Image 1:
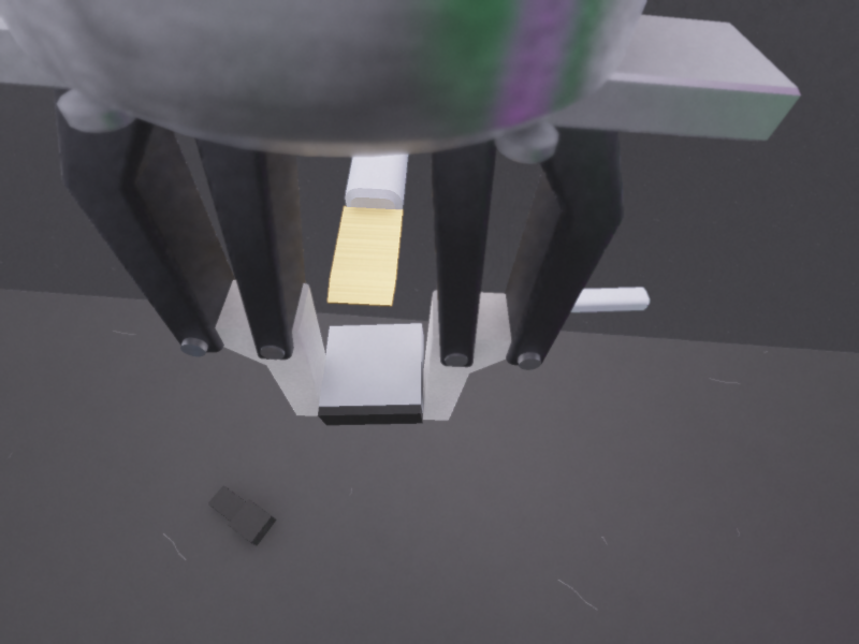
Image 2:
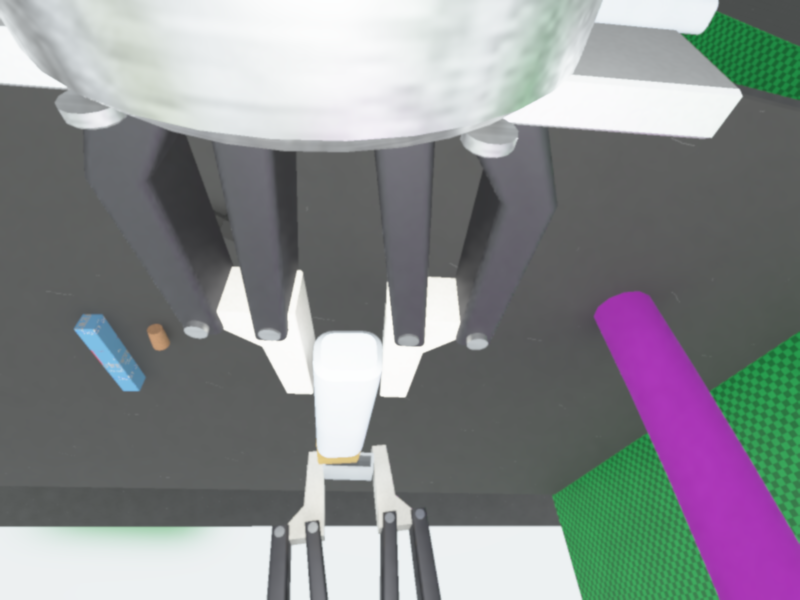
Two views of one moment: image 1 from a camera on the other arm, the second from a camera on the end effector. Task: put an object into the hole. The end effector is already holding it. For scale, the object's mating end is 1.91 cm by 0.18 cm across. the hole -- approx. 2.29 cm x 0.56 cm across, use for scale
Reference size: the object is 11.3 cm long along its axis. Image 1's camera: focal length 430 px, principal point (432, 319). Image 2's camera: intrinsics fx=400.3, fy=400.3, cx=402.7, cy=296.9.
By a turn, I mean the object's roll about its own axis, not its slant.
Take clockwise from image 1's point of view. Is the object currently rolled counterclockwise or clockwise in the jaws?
clockwise
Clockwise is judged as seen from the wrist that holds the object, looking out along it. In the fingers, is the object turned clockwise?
no
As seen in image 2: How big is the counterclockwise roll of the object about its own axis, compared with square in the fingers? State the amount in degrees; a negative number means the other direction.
5
